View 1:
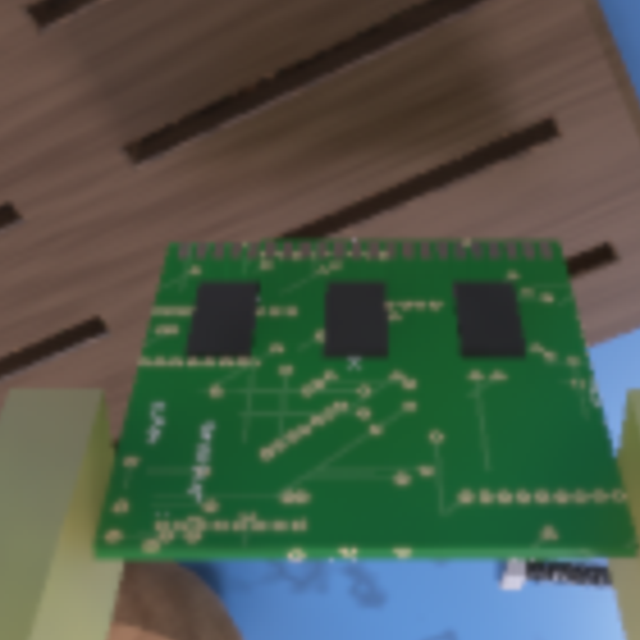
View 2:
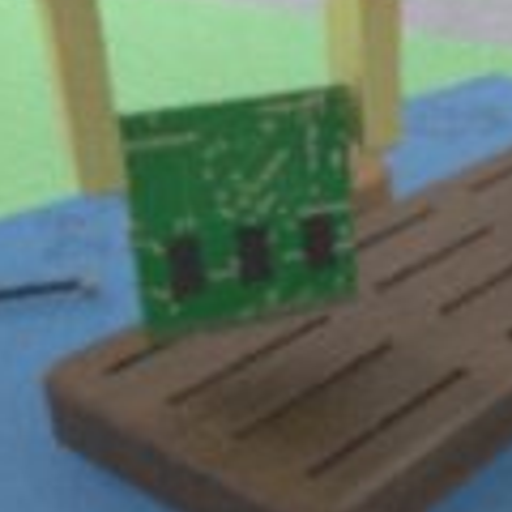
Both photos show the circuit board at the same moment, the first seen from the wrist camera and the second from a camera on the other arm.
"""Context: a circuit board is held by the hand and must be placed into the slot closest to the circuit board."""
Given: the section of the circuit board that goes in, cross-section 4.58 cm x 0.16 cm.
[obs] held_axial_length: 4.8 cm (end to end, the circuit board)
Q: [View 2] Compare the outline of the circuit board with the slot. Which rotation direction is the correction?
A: Counterclockwise
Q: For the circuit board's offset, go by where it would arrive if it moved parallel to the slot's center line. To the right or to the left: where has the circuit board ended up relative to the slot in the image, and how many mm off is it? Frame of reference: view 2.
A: To the right, 1.2 mm
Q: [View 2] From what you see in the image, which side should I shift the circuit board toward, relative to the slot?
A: The left
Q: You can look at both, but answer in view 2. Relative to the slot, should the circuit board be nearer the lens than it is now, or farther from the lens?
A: Nearer
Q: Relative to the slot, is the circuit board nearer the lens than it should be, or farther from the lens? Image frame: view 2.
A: Farther
